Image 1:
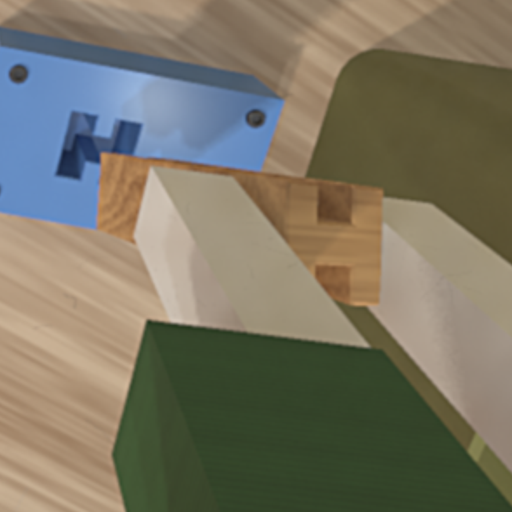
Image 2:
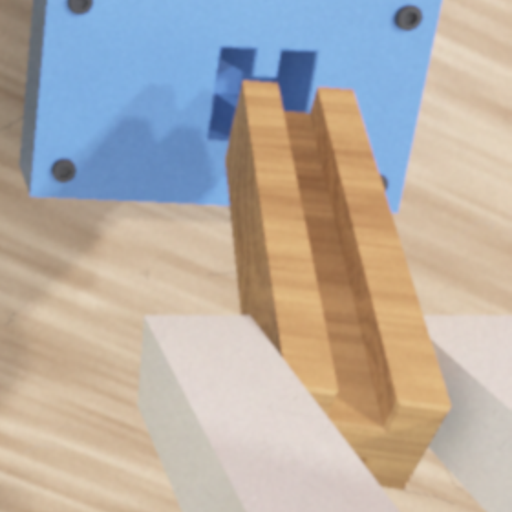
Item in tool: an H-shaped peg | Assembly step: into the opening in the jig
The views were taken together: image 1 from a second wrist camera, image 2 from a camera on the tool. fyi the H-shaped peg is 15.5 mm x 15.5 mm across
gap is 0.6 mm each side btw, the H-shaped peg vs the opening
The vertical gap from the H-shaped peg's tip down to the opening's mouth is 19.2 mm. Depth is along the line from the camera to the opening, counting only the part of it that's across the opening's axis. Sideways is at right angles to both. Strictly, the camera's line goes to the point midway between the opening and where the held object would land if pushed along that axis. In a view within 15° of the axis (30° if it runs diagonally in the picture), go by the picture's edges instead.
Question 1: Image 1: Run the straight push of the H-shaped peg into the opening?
No. Swing the H-shaped peg's rear end 22° left and 13° to the far side, pivoting on its tip. Roll it 3° clockwise, as seen from its rear end. Move the H-shaped peg 2.8 mm left and 2.2 mm to the near side. Then slide it straight in.
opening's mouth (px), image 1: (98, 150)
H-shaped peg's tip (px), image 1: (132, 192)
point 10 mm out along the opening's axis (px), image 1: (107, 169)
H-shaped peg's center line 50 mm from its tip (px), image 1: (307, 237)
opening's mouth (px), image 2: (261, 96)
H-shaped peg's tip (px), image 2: (285, 124)
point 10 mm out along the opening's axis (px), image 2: (284, 111)
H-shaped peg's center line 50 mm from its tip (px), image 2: (339, 399)
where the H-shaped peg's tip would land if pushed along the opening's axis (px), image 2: (241, 95)
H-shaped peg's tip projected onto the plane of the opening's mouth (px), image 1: (113, 153)

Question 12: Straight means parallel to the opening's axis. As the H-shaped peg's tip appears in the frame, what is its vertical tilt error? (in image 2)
Tip tilted up

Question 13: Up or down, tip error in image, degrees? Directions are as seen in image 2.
Up 23°
